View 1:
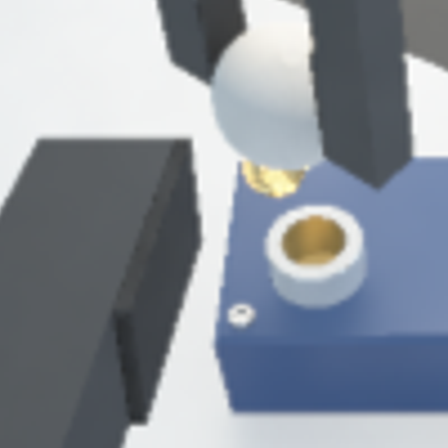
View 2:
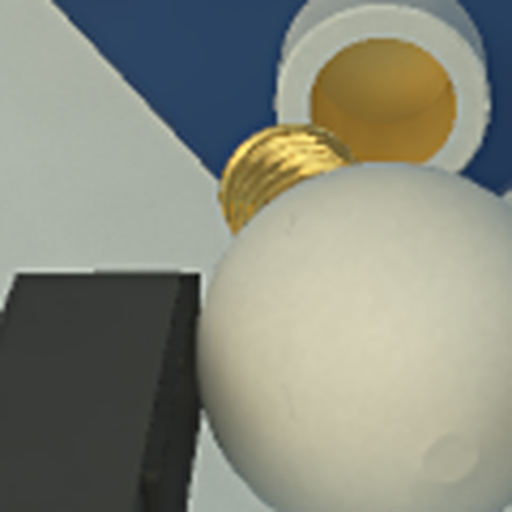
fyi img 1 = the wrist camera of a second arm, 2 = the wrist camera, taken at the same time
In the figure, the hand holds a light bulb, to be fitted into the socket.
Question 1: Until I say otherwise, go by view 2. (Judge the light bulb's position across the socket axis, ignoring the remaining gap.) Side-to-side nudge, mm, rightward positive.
8 mm
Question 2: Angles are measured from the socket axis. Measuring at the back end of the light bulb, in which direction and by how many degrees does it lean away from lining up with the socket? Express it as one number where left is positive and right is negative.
-17.4°
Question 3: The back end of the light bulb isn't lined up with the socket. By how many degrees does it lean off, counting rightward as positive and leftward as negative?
+17.4°
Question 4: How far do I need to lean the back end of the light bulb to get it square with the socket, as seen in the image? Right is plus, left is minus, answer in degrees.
-17.4°
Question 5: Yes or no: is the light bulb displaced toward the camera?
No
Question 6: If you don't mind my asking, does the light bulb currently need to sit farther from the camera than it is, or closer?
closer
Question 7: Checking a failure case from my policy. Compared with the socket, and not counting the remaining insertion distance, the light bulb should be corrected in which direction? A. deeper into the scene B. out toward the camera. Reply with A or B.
B
